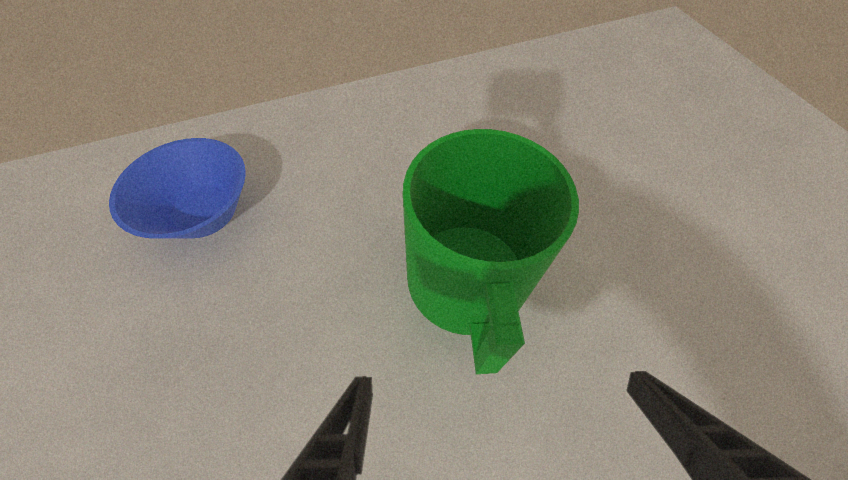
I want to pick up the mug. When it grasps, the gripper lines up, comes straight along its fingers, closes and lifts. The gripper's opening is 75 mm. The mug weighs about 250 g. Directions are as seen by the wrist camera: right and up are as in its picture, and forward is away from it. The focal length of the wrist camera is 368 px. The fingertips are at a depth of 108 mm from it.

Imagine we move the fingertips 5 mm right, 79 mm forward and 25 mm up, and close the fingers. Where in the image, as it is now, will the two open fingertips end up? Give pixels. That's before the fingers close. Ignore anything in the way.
(404, 274) and (551, 272)

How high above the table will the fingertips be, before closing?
65 mm

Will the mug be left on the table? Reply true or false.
false
